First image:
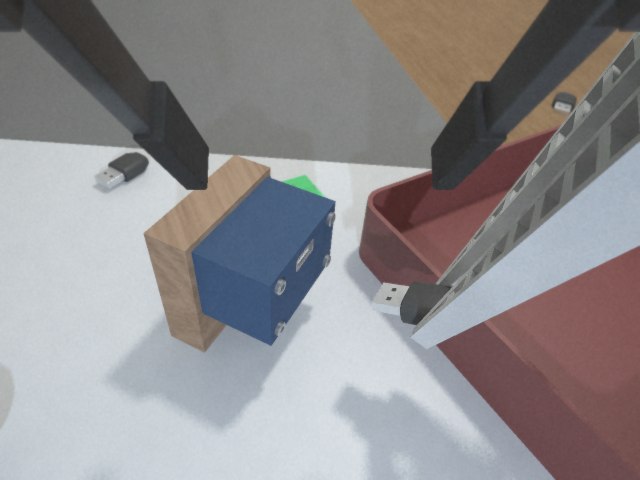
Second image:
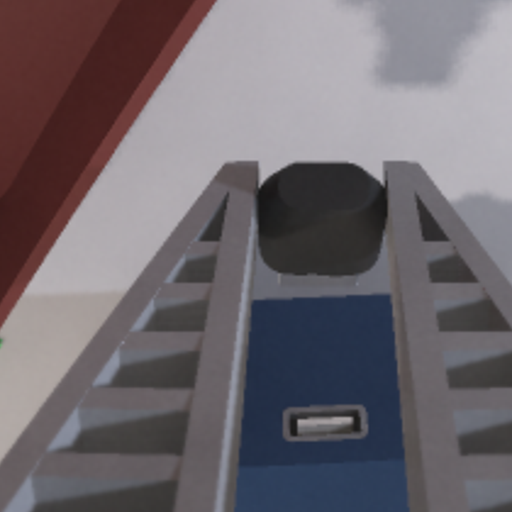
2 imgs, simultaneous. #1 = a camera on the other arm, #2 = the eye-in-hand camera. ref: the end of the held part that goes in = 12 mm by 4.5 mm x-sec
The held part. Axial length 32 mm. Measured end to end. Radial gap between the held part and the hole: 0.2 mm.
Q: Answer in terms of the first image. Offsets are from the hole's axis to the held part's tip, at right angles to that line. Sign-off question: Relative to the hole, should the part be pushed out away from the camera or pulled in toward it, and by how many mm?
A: In toward the camera, 5.9 mm
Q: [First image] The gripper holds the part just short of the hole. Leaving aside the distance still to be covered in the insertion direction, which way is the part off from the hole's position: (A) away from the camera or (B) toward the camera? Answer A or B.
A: A
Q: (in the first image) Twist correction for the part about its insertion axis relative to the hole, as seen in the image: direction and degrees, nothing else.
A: counterclockwise 3.3°
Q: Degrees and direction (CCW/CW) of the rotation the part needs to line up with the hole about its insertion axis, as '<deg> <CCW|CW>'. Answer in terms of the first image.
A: 3.3 CCW
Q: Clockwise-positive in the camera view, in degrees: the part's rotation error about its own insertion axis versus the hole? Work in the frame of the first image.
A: 3.3°
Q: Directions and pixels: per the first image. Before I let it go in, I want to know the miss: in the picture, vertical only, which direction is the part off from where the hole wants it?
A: Down
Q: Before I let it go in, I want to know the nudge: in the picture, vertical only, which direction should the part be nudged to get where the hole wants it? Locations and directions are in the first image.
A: Up
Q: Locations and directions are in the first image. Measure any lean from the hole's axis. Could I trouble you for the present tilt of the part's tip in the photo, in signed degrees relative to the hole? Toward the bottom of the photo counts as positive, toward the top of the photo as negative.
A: +11.9°
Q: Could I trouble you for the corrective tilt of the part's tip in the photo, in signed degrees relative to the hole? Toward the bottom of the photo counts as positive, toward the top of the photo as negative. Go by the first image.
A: -11.9°
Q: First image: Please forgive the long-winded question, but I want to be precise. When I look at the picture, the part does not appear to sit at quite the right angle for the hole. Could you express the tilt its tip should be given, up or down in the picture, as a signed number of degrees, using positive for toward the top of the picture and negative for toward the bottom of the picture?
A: +11.9°
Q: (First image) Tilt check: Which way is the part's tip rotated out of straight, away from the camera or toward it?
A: The tip is rotated 15.4° away from the camera.
